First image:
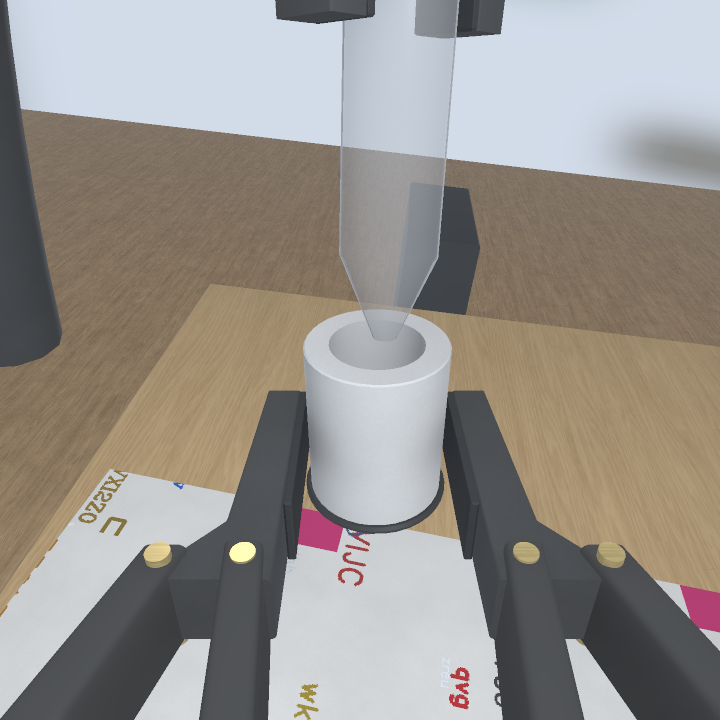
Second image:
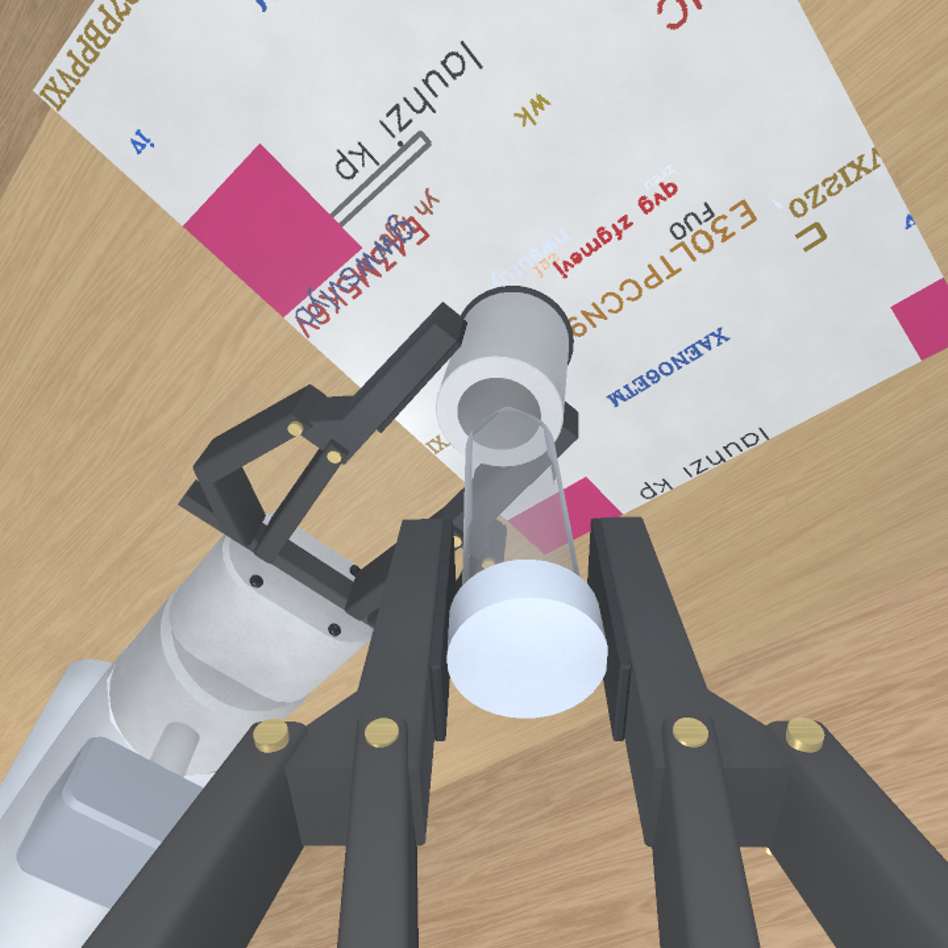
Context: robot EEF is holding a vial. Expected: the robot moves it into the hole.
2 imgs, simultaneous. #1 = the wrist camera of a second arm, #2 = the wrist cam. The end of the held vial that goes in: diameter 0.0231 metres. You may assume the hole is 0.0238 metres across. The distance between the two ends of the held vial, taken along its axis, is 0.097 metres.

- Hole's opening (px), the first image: [377, 343]
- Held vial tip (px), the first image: [384, 337]
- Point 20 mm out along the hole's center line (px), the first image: [378, 267]
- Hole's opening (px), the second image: [498, 414]
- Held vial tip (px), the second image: [507, 416]
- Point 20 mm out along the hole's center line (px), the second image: [490, 454]
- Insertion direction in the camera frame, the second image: [0.13, -0.58, 0.80]
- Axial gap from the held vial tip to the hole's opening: 1 mm
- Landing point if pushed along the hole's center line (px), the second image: [507, 415]
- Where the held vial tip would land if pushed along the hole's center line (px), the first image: [384, 339]
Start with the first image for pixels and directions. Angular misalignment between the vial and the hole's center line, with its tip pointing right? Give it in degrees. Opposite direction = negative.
-1
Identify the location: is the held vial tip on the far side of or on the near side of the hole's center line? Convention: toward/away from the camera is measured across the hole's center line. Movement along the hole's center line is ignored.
Far side
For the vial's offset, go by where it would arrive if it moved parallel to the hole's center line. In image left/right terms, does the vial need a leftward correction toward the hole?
Yes
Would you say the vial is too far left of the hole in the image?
No
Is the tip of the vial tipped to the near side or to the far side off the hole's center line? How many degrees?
10° to the near side
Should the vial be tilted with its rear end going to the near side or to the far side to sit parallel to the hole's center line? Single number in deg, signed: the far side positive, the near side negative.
-10
